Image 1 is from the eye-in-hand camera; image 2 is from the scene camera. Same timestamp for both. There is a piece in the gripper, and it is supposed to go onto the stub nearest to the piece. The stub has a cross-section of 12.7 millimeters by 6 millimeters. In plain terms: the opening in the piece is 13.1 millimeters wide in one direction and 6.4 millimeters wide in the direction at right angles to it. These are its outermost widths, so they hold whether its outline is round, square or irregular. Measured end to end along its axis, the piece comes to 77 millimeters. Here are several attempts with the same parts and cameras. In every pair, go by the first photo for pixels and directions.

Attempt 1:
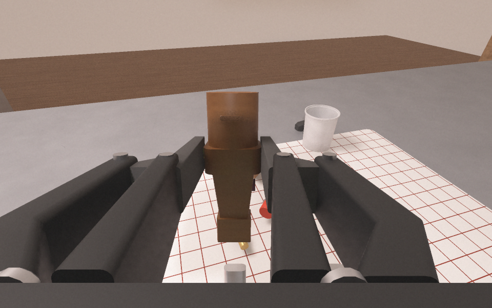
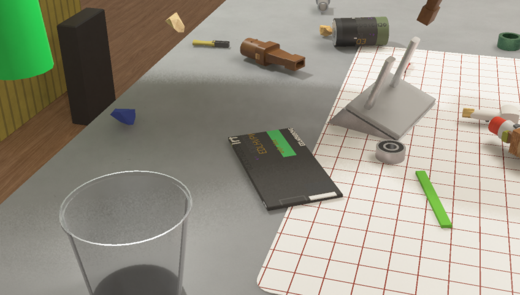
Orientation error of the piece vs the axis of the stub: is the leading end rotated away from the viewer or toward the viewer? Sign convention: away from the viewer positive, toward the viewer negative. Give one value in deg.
0
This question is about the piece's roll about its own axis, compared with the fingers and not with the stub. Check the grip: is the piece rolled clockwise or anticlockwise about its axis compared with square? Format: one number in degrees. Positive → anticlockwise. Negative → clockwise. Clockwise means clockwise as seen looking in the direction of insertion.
0
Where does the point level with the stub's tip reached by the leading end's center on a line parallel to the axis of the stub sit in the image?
(235, 267)
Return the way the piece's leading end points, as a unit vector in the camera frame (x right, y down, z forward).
[0.00, 0.96, 0.27]

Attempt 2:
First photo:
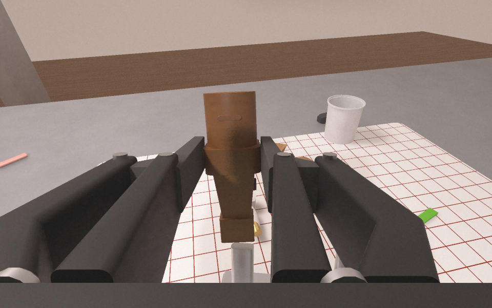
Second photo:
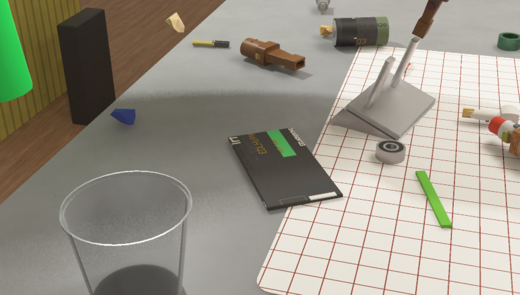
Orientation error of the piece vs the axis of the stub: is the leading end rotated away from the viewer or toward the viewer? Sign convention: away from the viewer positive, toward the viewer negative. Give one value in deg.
0
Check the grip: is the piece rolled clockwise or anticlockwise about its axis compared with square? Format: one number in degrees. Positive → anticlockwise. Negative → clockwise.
0
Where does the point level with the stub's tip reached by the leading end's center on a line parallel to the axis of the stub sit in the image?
(238, 245)
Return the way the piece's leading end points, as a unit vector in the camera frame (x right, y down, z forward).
[0.05, 0.96, 0.27]

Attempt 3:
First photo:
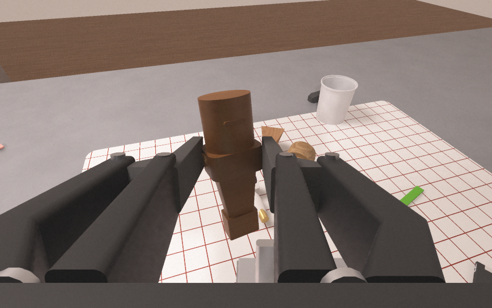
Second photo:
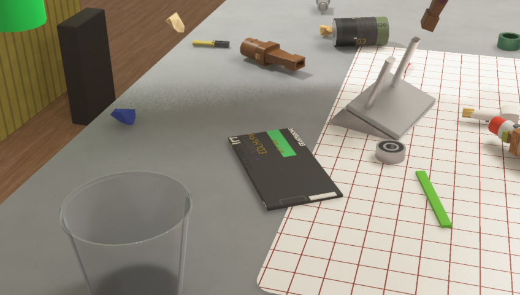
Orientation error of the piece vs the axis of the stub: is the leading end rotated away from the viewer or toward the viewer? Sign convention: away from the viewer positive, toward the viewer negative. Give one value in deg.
1
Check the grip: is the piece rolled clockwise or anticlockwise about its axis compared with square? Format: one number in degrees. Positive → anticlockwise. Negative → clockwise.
25
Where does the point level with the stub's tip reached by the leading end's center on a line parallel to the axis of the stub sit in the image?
(241, 241)
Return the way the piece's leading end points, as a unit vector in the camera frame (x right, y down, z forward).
[0.09, 0.91, 0.40]
